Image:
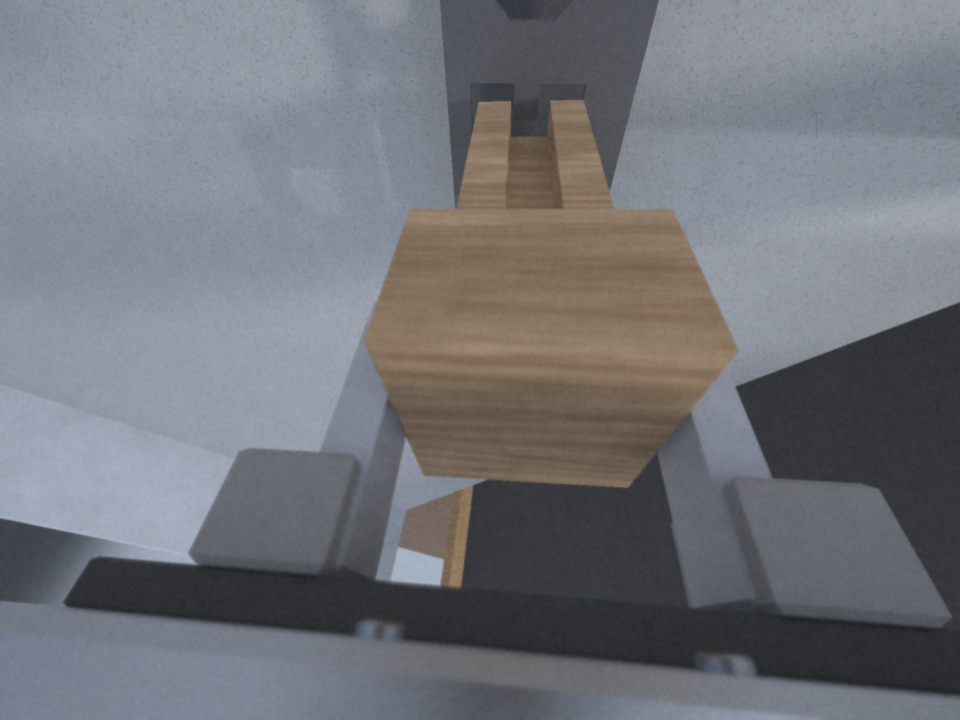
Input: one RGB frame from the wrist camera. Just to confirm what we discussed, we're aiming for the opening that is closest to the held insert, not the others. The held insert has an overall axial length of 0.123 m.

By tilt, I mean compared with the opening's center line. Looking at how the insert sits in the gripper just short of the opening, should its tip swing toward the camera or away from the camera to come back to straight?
Its tip should swing 2° away from the camera.
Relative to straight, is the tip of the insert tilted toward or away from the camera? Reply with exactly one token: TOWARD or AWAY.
TOWARD
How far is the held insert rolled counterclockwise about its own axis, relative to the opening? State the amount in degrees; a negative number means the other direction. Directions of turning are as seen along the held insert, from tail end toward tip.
+1
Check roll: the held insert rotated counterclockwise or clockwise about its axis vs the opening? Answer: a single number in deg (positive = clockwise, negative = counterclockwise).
-1
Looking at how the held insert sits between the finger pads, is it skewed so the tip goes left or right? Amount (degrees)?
0°
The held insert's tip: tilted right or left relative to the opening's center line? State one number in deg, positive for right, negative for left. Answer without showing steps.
-2
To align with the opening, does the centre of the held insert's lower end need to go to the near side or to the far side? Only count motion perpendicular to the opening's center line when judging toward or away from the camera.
Near side
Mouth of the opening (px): [523, 146]
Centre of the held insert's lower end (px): [527, 154]
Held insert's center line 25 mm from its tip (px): [527, 185]
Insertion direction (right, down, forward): [0.10, -0.77, 0.63]
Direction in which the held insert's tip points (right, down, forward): [0.07, -0.79, 0.61]
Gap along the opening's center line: 4.5 mm
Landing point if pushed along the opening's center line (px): [527, 149]
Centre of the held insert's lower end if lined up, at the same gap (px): [522, 150]
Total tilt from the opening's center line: 2°
